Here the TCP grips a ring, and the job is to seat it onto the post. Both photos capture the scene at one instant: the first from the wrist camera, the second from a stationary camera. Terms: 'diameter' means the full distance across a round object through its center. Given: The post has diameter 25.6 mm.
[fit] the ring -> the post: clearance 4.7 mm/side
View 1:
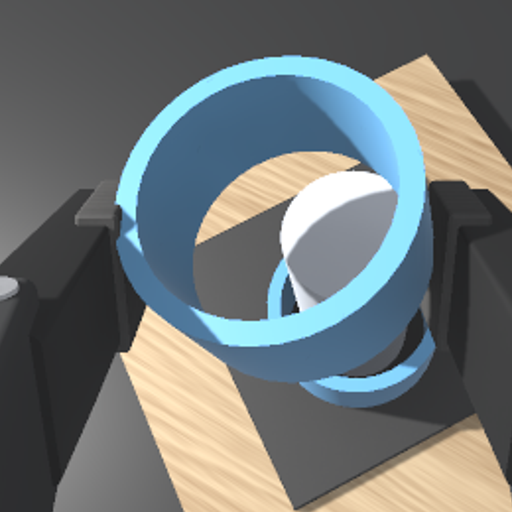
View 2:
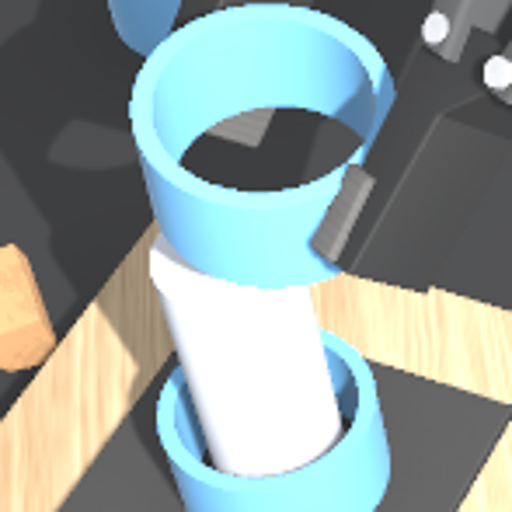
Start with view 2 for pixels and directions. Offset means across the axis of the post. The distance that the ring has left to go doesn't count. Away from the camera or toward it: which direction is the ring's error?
Toward the camera.
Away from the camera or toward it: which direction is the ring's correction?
Away from the camera.
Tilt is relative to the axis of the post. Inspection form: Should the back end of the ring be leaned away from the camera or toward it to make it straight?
The back end should be leaned 8° away from the camera.
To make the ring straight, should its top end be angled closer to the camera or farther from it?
It should be angled farther from the camera.
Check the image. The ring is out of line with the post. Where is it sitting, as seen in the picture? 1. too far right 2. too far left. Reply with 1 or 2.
1
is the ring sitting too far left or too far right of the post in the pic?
too far right
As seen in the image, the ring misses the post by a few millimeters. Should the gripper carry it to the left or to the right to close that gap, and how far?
To the left, 11.6 mm
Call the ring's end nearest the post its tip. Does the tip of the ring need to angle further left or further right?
Further right
